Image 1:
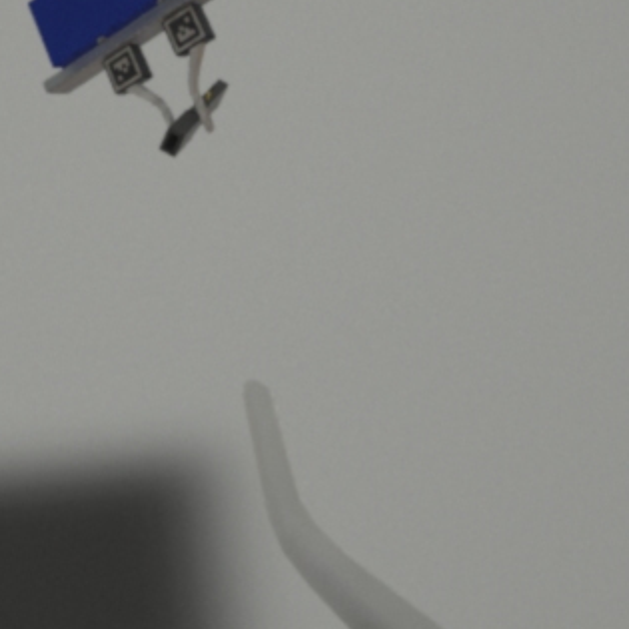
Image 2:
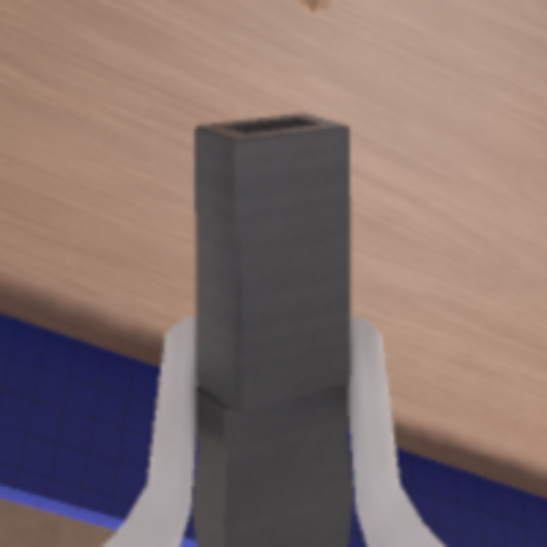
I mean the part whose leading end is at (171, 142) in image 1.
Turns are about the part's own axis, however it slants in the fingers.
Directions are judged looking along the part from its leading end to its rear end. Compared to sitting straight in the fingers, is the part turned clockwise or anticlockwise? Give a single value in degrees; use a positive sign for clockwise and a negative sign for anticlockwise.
-31.7
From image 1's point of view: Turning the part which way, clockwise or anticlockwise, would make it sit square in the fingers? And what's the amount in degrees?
clockwise, 31.7°
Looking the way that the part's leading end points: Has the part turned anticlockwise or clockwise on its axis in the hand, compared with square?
clockwise
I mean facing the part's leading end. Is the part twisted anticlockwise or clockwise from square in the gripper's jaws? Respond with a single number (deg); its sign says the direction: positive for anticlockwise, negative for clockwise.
+31.7
